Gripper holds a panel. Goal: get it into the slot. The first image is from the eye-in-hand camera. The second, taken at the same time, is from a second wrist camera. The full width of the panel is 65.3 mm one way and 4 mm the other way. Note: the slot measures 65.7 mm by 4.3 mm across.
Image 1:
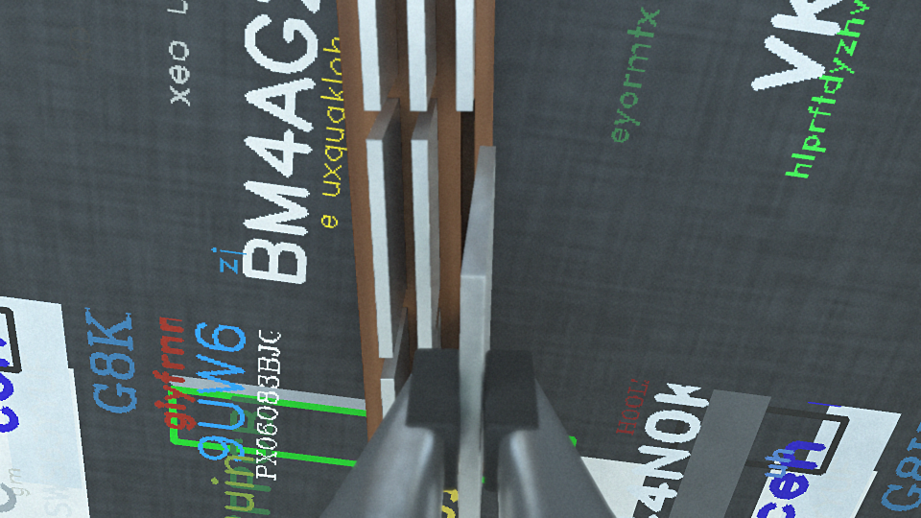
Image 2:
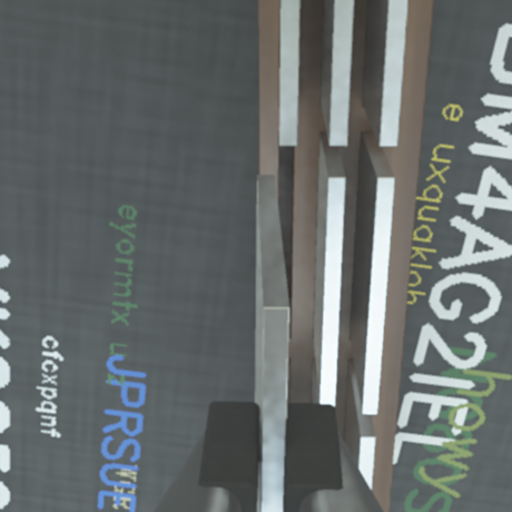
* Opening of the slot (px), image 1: [467, 200]
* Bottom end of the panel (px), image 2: [264, 302]

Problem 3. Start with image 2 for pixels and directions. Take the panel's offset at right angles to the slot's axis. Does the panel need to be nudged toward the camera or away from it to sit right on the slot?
Away from it
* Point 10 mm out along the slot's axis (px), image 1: [466, 212]
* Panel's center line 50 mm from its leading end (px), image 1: [475, 369]
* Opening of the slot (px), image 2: [285, 241]
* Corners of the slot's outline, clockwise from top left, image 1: [460, 98], [474, 98], [473, 290], [460, 290]
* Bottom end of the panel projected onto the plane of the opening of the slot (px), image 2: [266, 238]
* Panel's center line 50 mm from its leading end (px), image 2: [269, 414]
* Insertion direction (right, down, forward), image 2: [0.03, -0.44, 0.90]
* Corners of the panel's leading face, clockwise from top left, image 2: [257, 174], [274, 174], [270, 413], [254, 413]

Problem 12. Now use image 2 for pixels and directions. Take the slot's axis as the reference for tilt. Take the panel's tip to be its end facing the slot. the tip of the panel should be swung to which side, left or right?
right

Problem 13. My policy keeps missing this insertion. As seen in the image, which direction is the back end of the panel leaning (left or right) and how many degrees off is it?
Right, 2 degrees
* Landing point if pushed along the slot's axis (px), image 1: [484, 202]
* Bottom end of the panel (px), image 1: [484, 262]
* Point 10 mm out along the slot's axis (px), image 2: [285, 254]
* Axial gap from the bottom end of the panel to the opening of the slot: 43.4 mm
